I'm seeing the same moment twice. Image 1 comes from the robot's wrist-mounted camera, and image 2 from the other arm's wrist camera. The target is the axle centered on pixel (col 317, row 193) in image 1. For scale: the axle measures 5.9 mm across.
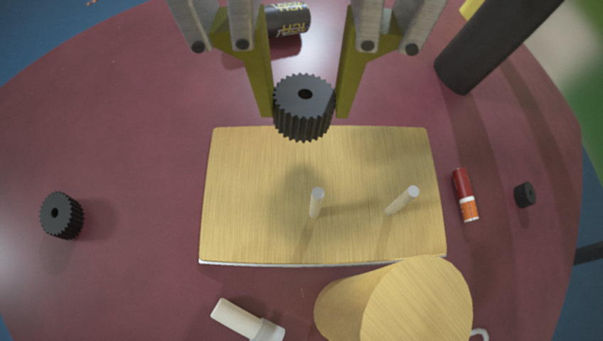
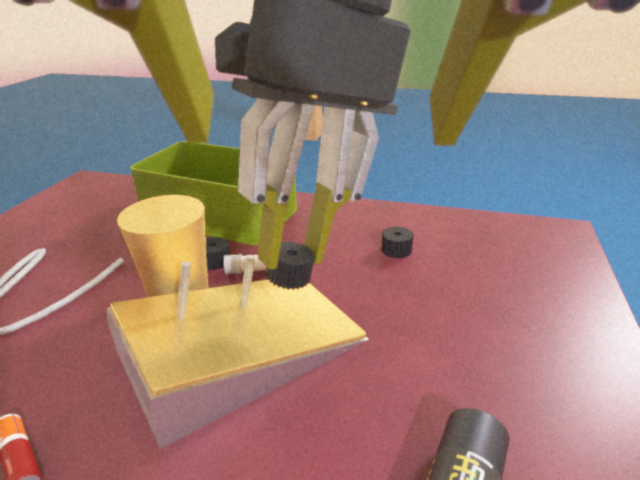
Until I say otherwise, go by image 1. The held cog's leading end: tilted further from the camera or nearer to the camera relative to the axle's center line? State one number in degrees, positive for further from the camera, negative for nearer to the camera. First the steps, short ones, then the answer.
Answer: If it were straight, the held cog would be seen about 34° from end-on
It's seen about 39° from end-on
Its tail end leans 39 - 34 = 5° further from the camera, so its leading end points nearer to the camera
=> -5
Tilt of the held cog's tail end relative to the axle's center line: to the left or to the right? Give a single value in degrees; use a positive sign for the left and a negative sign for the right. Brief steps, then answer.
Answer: Leading end at (301, 119)
10 mm back along its center line: (303, 106)
If it were straight, that would be at (301, 107)
The difference has a component of 1.8 px to the right
At about 2.11 px/mm, that's 1.8 / 2.11 = 0.9 mm
Its tail end leans asin(0.9 / 10) = 5° that way, so its leading end points to the left
=> -5
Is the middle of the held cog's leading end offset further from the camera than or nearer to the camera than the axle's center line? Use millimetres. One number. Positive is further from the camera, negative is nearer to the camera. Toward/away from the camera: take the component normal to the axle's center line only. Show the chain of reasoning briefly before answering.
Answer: Image 1: leading end at (301, 119), axle at (317, 193)
Image 2: leading end at (288, 276), axle at (250, 256)
Let g be the gap along the axis, d the offset away from image 1's camera, and s the offset to the right in image 1
s ≈ -9.7 mm
In image 1 it looks 35.0 mm out along the axis: 0.31 g + 0.94 d + 0.12 s = 35.0
In image 2 it looks -9.5 mm out along the axis: 0.9 g - 0.38 d - 0.2 s = -9.5
Solving: g = 3.1 mm, d = 37.4 mm
=> +37.4
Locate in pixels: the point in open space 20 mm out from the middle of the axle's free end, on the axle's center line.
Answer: (320, 177)
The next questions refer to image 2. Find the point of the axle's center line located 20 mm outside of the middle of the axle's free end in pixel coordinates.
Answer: (254, 230)
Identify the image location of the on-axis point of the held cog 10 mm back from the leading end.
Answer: (290, 264)
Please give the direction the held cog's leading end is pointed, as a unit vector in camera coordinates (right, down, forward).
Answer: [-0.17, 0.86, 0.49]
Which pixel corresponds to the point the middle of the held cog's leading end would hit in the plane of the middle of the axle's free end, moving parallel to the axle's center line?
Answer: (287, 281)
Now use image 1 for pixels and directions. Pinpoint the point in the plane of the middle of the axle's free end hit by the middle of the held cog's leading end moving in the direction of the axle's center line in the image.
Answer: (301, 122)
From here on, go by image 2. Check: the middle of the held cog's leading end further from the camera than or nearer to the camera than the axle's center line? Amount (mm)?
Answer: 27.5 mm nearer
